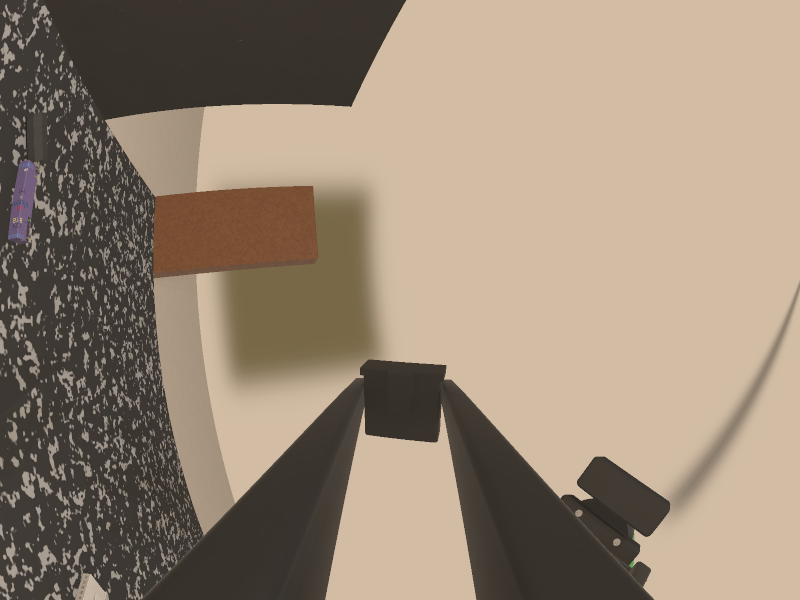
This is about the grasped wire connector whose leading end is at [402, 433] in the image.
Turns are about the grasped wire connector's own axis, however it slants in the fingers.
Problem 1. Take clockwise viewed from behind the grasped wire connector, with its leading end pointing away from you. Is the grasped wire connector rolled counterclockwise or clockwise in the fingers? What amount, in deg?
11.2 deg clockwise
